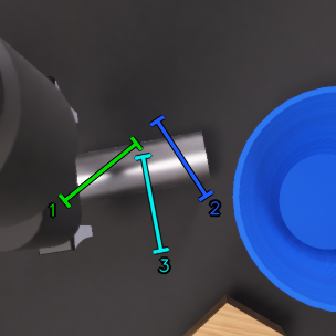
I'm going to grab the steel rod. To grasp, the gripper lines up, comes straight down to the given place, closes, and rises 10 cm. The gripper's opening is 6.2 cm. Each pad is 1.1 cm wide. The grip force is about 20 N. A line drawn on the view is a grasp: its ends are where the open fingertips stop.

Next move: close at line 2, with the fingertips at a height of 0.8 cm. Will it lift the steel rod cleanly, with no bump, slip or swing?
No
